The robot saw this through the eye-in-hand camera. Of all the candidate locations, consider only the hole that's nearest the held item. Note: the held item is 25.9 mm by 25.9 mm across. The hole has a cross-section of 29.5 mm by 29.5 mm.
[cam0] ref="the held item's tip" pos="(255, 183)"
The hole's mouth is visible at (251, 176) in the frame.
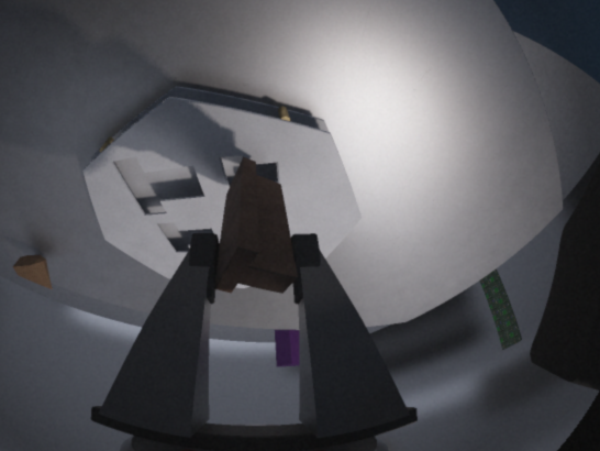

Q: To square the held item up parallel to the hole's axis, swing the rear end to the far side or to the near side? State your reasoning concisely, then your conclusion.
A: If it were straight, the held item would be seen about 44° from end-on
It's seen about 32° from end-on
Its rear end leans 44 - 32 = 12° to the near side, so its leading end points to the far side
Final answer: Far side
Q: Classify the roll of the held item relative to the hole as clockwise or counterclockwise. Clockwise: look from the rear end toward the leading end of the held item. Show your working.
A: Across its leading end, its midline runs from (235, 176) to (275, 190)
Matched to the hole, that would run from (234, 186) to (277, 181)
So it's rolled about 31° clockwise
Final answer: Clockwise
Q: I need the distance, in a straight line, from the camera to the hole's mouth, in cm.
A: 14.2 cm
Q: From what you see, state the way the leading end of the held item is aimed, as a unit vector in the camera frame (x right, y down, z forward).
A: [-0.01, -0.55, 0.83]
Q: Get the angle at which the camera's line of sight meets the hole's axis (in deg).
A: 42
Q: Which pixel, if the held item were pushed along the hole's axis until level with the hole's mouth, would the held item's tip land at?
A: (255, 177)
